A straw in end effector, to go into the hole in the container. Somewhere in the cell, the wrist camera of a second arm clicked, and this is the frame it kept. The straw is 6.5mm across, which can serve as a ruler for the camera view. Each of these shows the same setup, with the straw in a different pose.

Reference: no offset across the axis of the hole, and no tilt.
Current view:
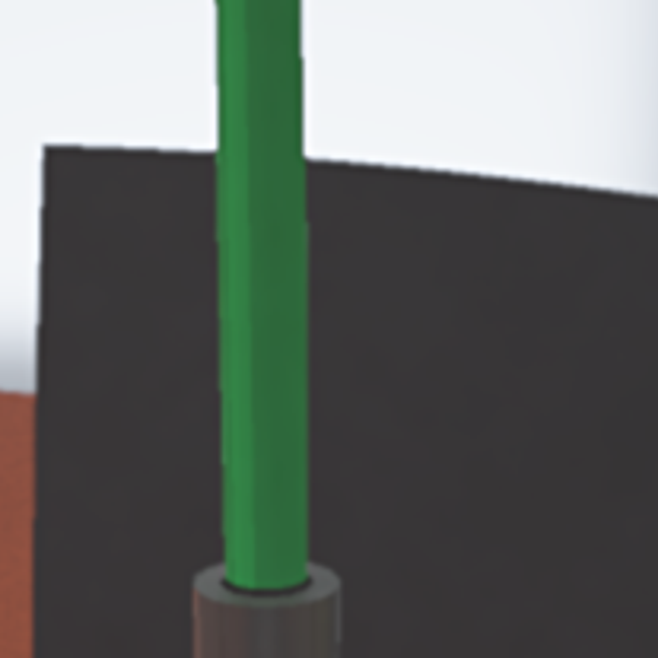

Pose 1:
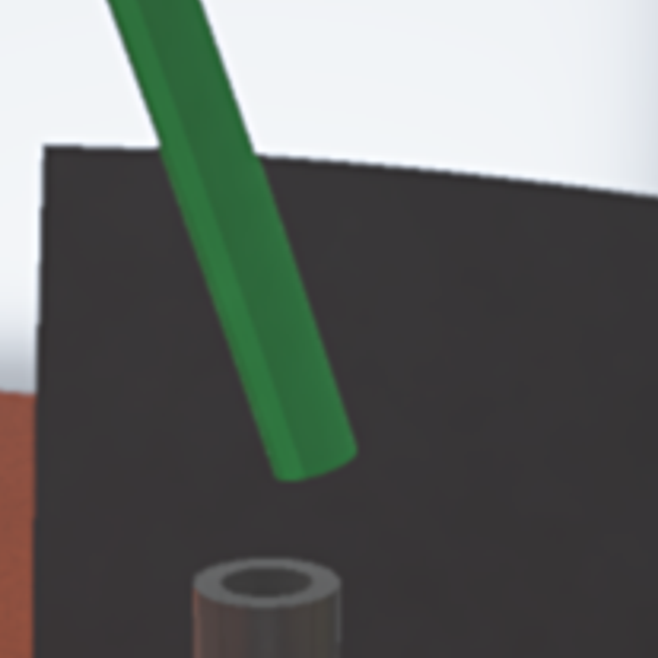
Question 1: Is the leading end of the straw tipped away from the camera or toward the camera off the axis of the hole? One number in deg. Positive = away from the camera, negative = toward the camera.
3
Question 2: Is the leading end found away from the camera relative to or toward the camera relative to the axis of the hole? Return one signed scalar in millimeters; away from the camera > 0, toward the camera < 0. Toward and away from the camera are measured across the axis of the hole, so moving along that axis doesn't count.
-2
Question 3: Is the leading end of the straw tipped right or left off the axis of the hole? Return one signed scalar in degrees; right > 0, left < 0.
18
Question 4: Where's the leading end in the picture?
[315, 462]
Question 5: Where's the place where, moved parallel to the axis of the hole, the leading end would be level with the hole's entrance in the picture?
[315, 588]

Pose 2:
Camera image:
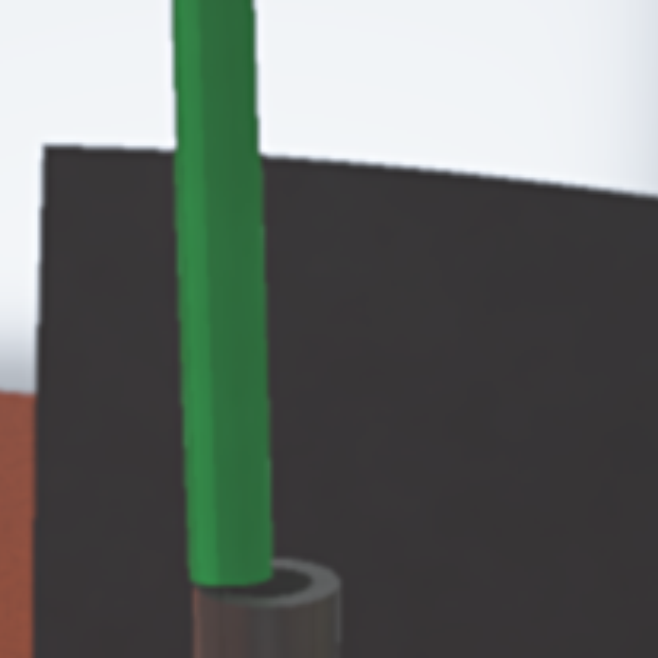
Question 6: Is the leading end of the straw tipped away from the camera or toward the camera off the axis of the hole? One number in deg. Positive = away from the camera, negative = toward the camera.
-6
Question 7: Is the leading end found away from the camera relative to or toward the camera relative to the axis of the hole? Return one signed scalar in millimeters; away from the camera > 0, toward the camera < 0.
0
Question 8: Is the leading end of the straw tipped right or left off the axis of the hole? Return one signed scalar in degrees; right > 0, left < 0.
1
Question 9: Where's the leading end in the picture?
[231, 575]
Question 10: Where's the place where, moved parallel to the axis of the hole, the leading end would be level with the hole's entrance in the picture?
[231, 584]

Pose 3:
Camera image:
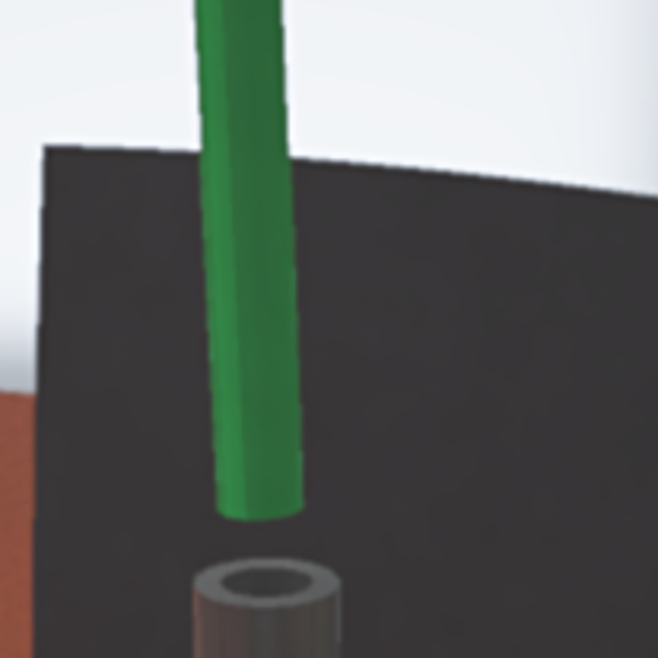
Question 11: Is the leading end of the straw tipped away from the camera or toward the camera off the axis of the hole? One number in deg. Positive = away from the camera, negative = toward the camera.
1
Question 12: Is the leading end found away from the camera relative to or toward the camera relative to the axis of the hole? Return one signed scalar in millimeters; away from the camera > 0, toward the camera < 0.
-2
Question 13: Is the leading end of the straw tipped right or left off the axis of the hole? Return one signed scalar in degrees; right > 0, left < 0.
2
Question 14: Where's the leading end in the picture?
[260, 506]
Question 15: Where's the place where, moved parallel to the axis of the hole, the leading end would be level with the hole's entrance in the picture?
[261, 590]

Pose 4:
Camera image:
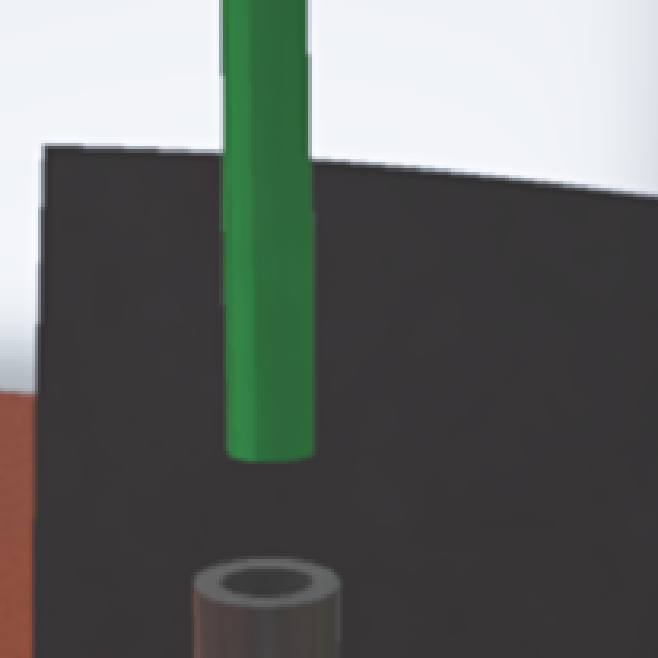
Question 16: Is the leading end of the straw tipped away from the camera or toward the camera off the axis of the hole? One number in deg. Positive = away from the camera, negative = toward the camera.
0
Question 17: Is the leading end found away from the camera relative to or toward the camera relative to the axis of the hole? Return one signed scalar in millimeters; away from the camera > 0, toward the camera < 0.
-2
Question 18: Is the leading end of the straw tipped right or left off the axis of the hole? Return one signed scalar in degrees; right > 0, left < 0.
0
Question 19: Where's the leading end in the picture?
[270, 450]
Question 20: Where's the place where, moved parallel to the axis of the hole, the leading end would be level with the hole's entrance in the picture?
[272, 589]

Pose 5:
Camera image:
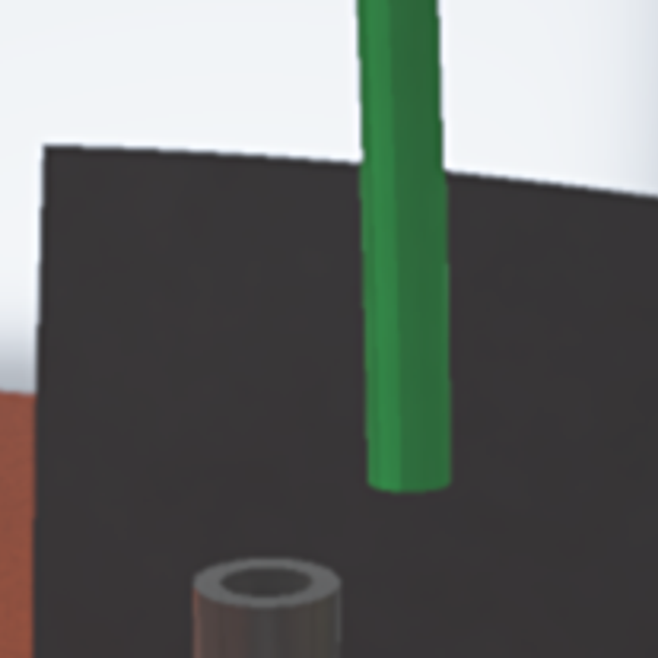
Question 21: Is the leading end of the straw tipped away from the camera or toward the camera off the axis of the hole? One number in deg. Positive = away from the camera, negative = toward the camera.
-2
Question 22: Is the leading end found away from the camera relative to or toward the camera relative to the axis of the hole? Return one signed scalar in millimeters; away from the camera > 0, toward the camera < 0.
4
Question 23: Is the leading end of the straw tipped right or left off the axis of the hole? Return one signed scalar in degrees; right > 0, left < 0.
2
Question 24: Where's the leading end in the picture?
[409, 481]
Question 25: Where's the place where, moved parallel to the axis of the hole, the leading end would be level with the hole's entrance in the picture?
[407, 568]

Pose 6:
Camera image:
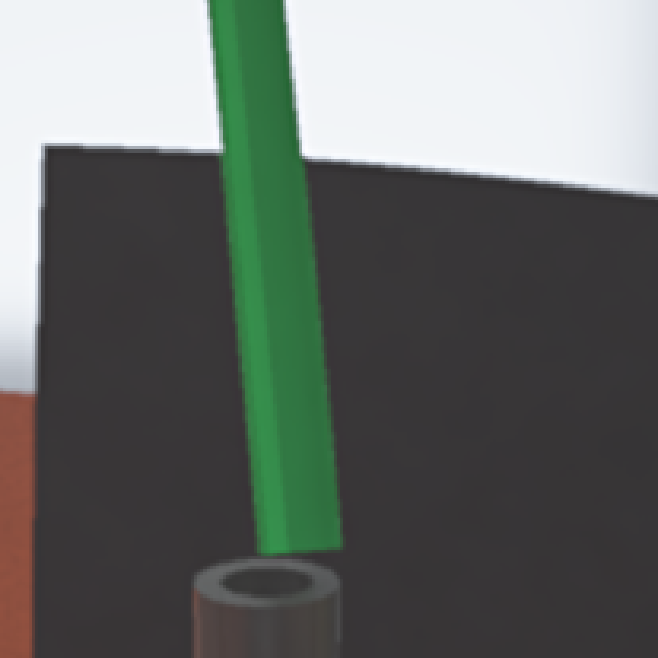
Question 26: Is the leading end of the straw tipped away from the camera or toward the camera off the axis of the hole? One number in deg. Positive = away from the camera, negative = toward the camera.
-18
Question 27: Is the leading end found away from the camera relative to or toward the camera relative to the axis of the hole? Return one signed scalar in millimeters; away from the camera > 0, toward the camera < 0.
0
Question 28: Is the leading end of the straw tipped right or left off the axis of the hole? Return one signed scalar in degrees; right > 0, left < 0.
5
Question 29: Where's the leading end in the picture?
[301, 551]
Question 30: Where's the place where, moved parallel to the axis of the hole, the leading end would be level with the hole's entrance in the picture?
[301, 582]
